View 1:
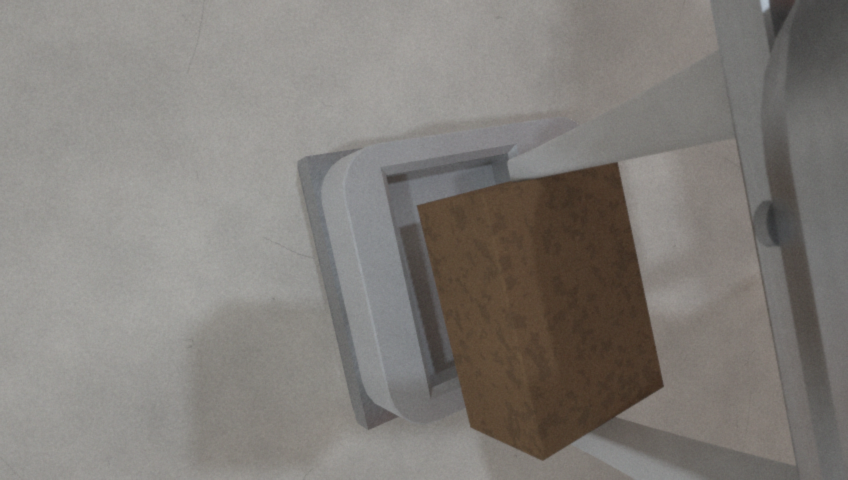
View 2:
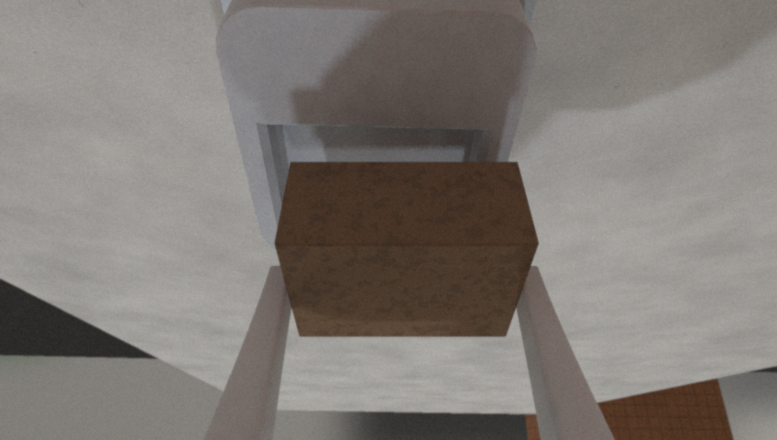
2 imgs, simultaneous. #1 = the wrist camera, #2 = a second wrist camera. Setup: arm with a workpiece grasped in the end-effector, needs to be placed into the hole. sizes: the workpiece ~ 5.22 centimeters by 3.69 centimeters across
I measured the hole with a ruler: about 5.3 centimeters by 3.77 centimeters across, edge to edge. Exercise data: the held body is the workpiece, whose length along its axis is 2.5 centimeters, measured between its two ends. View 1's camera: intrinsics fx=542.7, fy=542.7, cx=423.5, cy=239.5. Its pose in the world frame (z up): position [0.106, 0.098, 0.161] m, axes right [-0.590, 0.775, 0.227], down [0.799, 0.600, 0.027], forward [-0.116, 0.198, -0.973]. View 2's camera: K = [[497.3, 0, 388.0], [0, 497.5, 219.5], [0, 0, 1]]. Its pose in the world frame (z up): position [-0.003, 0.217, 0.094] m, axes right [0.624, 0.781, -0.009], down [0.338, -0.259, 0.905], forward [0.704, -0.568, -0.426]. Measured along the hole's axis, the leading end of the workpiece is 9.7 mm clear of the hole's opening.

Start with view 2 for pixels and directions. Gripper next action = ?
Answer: Move the workpiece 7.4 mm to the left. Then slide it straight in.
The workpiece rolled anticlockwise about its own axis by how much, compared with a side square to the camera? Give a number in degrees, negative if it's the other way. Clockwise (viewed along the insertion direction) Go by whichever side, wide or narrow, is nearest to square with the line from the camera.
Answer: -2
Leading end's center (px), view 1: (505, 294)
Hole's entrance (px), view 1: (476, 264)
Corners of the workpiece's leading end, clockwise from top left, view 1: (415, 205), (538, 173), (581, 368), (469, 427)
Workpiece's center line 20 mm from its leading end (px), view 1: (565, 298)
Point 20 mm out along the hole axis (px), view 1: (527, 264)
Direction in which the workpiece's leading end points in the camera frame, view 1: [-0.49, 0.04, 0.87]
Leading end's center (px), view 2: (402, 214)
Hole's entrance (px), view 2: (374, 188)
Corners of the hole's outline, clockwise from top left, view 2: (265, 129), (483, 135), (462, 235), (284, 231)
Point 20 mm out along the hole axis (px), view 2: (372, 245)
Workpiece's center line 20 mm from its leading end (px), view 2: (403, 278)
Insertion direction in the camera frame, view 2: [0.00, -0.74, 0.67]
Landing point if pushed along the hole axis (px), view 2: (401, 188)
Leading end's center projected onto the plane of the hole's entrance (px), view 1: (482, 292)
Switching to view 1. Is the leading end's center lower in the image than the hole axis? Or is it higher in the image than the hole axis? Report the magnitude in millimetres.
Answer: Lower, 7.1 mm
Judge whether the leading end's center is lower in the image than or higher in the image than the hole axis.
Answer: Lower
